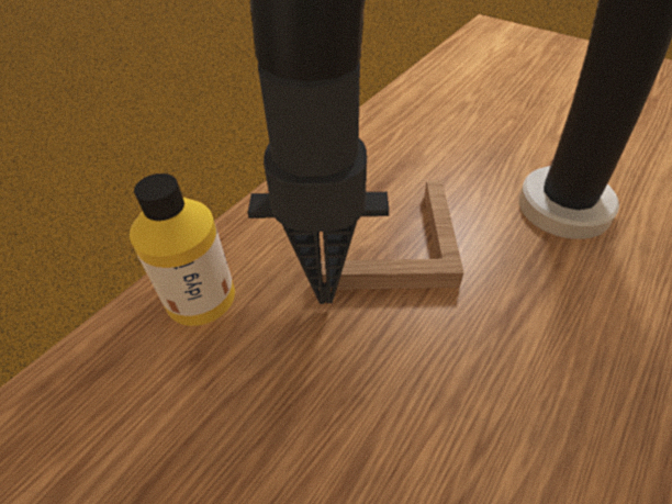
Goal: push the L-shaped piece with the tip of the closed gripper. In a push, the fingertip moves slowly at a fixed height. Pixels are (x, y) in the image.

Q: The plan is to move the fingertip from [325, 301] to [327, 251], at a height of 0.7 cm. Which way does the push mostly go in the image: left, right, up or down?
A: up

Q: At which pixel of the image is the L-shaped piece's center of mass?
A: [413, 249]

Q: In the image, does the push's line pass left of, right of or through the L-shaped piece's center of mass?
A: Left of it

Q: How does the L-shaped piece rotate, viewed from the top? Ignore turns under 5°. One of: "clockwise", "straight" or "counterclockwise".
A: clockwise
